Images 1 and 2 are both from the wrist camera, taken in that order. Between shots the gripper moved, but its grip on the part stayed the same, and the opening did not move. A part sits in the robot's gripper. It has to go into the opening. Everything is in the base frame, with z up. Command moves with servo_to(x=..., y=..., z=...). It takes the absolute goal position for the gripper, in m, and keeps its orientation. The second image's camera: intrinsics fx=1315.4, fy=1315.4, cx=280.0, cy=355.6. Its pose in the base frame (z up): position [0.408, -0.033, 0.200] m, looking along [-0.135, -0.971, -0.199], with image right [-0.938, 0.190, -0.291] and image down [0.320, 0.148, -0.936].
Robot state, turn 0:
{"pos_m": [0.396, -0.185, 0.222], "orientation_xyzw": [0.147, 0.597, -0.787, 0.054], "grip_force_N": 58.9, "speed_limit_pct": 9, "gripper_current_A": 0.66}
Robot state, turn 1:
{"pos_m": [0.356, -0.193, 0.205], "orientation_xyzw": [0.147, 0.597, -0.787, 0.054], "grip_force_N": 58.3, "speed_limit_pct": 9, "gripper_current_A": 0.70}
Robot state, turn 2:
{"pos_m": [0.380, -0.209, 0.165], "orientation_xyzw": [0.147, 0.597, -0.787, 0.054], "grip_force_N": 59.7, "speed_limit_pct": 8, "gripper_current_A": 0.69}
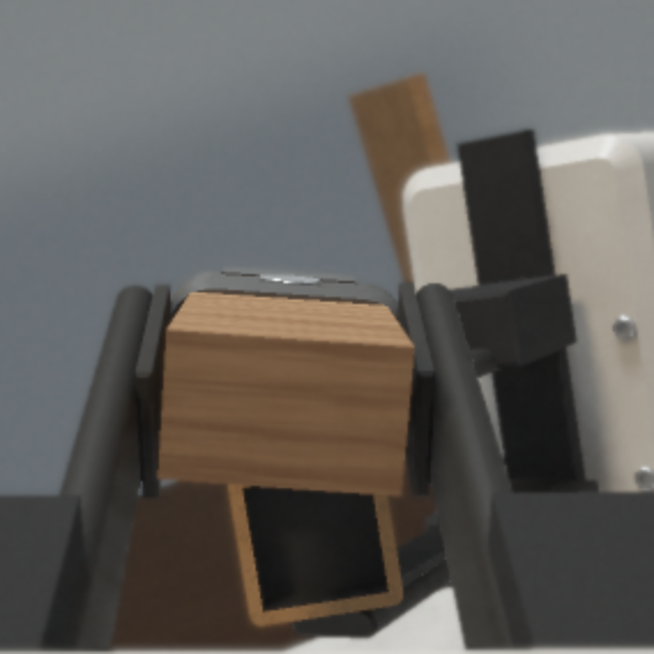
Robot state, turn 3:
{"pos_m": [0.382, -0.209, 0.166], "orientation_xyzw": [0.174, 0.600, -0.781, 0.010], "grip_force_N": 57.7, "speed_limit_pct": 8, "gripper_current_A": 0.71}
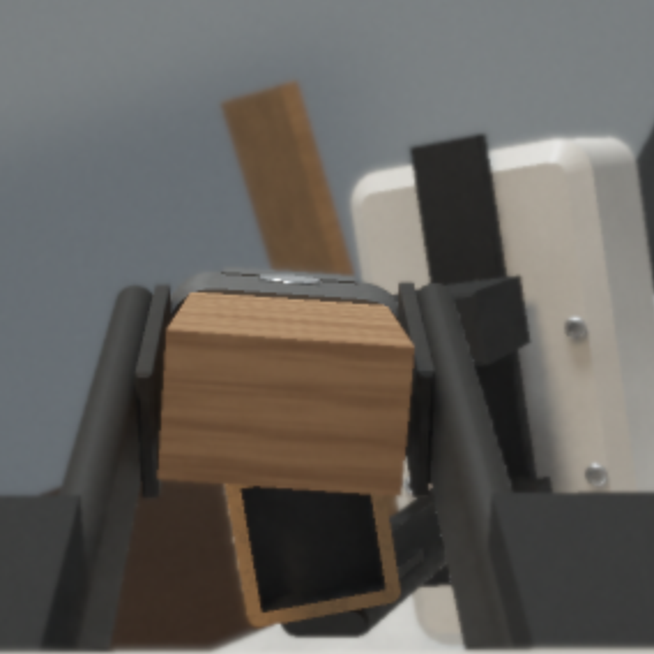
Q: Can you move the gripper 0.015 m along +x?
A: servo_to(x=0.397, y=-0.209, z=0.166)

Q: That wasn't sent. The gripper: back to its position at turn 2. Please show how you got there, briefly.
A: Now at [0.382, -0.209, 0.166]
Move by [-0.002, 0.000, -0.001]
x: 0.382 - 0.002 = 0.380
y: -0.209 + 0.000 = -0.209
z: 0.166 - 0.001 = 0.165
=> servo_to(x=0.380, y=-0.209, z=0.165)
